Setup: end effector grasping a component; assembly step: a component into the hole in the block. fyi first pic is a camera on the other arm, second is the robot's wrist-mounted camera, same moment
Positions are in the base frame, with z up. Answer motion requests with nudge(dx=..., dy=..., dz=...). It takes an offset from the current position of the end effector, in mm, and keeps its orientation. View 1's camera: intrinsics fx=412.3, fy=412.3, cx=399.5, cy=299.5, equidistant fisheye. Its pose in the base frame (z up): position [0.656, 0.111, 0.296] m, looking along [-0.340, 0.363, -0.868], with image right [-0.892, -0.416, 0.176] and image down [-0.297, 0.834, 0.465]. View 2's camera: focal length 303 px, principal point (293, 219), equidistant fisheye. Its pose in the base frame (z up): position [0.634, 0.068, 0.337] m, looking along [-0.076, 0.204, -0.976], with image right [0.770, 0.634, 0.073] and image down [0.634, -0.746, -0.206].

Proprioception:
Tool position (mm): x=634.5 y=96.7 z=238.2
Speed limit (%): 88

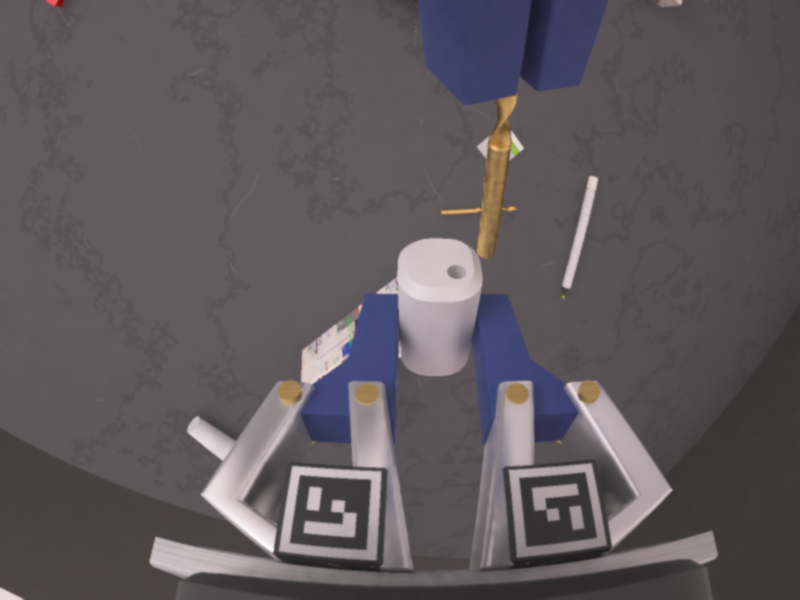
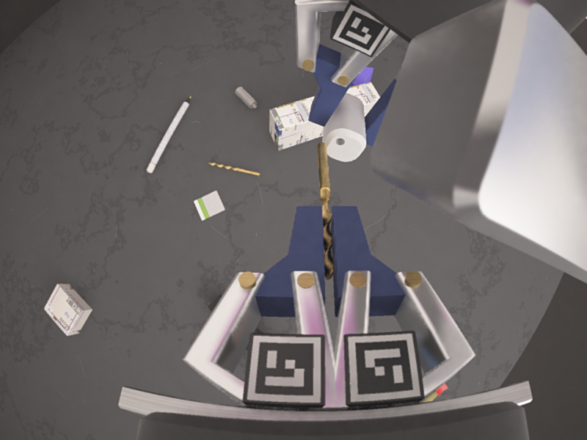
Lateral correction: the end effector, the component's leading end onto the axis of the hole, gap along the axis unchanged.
nudge(dx=5.9, dy=4.7, dz=3.0)
